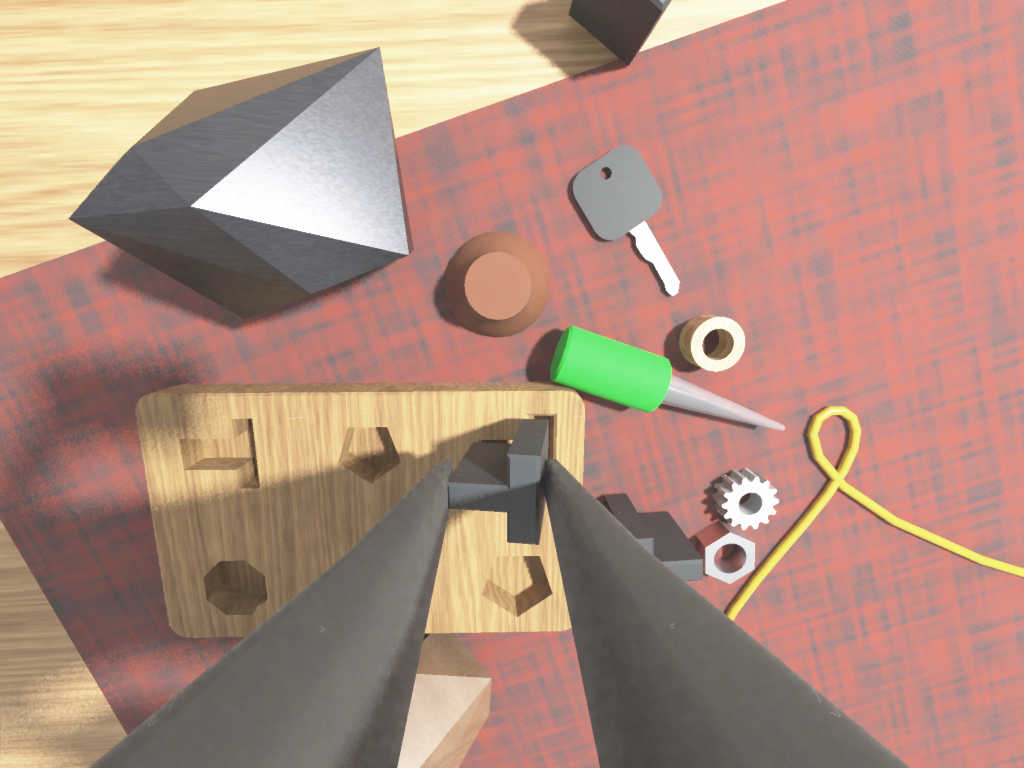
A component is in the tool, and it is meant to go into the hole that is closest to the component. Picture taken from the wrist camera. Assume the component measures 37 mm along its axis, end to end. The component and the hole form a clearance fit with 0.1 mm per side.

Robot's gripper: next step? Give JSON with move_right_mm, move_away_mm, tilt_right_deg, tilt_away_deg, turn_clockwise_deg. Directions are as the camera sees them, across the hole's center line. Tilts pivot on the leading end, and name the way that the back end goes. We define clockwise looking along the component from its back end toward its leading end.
{"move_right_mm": 2.4, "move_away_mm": 2.0, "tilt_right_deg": 9, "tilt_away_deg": 1, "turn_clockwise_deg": 0}
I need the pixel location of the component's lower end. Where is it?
(510, 453)
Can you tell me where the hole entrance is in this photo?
(517, 451)
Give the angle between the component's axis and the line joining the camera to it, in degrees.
21°
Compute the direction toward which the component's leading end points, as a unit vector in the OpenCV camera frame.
[0.14, -0.20, 0.97]
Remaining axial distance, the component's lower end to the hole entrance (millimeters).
6.9 mm
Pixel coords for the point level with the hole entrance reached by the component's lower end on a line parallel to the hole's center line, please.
(510, 446)
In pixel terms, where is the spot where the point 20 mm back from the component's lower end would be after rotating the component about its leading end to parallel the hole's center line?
(512, 476)
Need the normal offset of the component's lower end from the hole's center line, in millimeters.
3.1 mm
